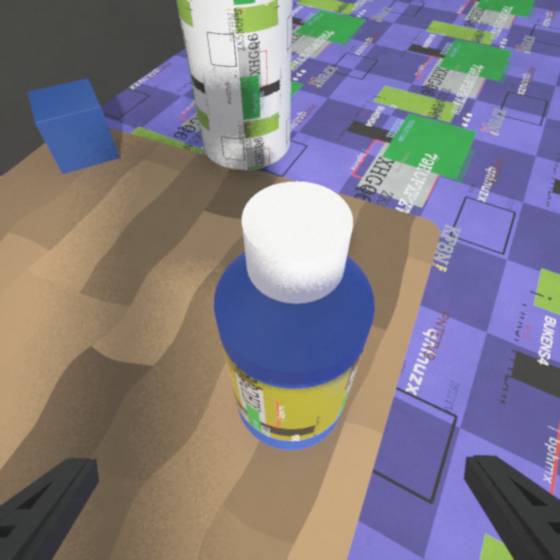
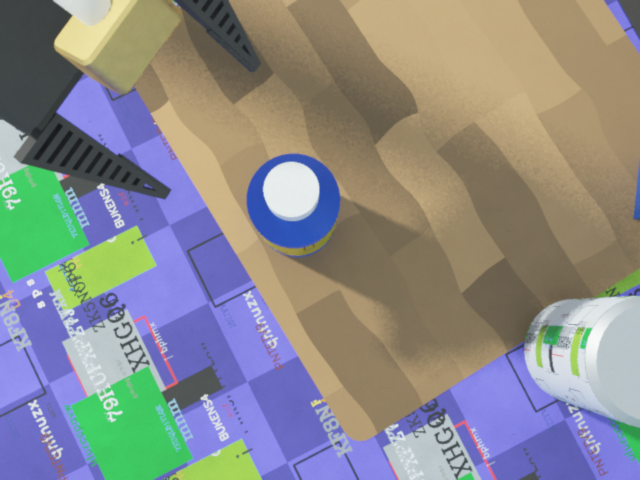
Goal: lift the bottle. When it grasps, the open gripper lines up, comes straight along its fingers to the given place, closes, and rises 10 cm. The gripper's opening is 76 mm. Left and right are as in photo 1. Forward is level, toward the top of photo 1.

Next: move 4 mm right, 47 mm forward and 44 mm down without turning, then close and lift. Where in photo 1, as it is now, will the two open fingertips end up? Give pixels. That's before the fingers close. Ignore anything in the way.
(188, 357) and (398, 356)

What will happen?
It's held firmly, and lifts cleanly.

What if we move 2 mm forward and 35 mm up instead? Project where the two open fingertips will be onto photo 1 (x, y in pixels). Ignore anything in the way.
(14, 395) and (547, 391)

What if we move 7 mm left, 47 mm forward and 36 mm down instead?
(150, 346) and (370, 345)

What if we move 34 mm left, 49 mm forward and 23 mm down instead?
(58, 322) and (294, 321)

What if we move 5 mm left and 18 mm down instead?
(105, 485) and (419, 483)

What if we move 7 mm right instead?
(132, 469) and (497, 466)

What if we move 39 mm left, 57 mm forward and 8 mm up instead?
(0, 240) and (276, 238)

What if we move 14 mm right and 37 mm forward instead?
(188, 316) and (479, 314)
